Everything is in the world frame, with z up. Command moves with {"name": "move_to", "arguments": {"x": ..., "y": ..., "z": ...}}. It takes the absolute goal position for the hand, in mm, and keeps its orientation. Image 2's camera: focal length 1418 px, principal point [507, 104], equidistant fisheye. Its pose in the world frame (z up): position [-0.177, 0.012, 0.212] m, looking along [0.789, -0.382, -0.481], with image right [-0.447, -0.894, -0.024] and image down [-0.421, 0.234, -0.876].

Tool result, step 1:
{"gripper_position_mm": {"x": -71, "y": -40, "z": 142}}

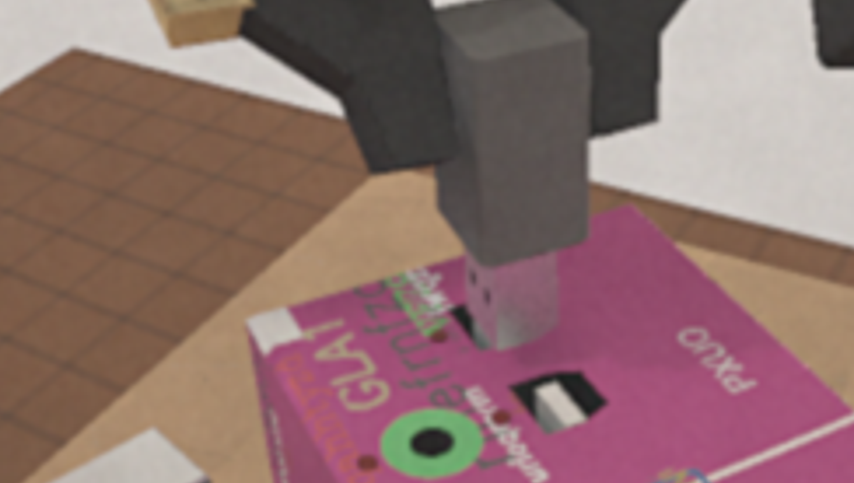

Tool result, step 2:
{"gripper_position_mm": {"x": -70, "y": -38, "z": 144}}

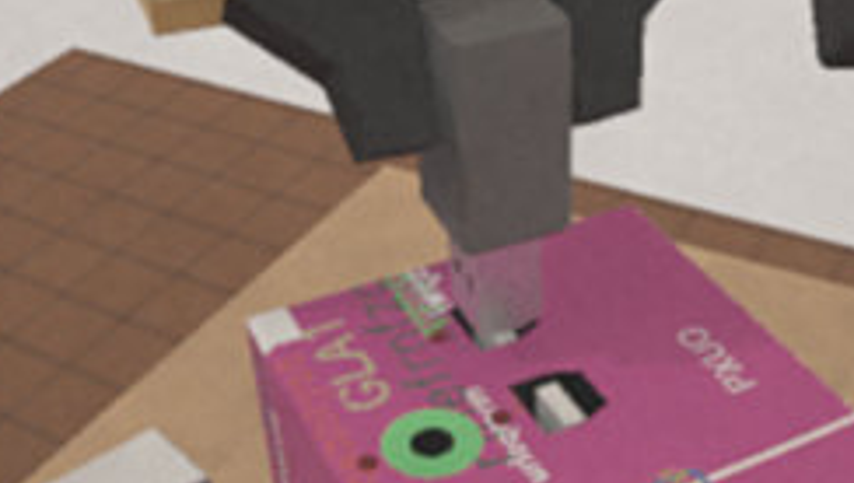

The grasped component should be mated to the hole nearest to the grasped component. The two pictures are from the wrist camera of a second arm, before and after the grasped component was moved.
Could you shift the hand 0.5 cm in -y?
{"name": "move_to", "arguments": {"x": -70, "y": -43, "z": 144}}
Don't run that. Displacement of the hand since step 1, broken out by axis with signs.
{"x": 1, "y": 2, "z": 2}
